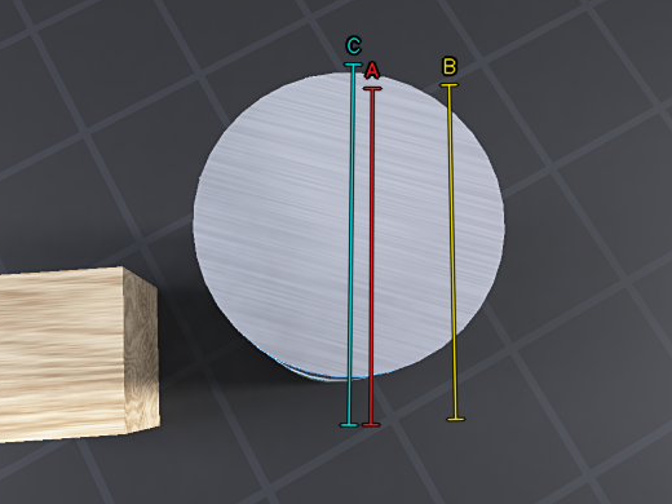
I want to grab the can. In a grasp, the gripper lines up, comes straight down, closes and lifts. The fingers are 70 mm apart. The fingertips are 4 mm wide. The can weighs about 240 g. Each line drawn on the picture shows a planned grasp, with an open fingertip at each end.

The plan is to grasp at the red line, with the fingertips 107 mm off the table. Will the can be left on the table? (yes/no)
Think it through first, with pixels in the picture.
Open fingertips: (370, 424) and (372, 88)
Way in: clear.
The fingers overlap it by 27 mm from their tips.
Width at the pads: 52 mm
Once gripped, the pads press on it head-on.
Weight: about 240 g
Center of mass: (337, 275), 6 mm horizontally from the middle of where it's gripped
The pads can hold that.
Answer: no
